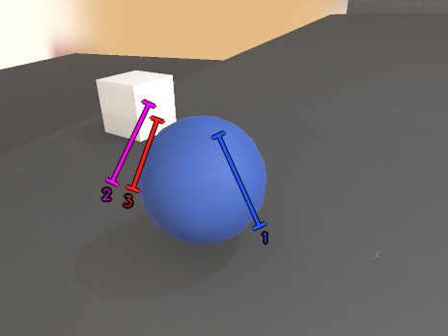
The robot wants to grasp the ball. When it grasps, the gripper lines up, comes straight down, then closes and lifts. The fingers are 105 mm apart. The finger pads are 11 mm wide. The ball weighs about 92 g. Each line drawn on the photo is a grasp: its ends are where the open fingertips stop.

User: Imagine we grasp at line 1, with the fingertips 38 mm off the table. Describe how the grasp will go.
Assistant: It's held firmly, and lifts cleanly.
